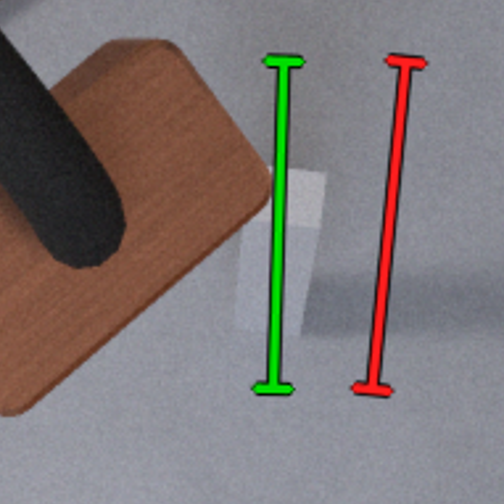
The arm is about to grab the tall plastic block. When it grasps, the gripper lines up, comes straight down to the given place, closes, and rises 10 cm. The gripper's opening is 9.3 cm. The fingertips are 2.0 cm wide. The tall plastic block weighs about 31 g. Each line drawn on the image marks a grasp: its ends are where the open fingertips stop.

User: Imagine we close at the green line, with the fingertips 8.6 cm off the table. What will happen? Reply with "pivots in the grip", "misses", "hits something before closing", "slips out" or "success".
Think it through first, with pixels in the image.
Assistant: Open fingertips: (273, 388) and (284, 61)
Way in: clear.
The fingers overlap it by 2.5 cm from their tips.
Width at the pads: 1.6 cm
Once gripped, the pads press on it head-on.
Weight: about 31 g
Center of mass: (276, 256), 0.2 cm horizontally from the middle of where it's gripped
The pads can hold that.
Answer: success
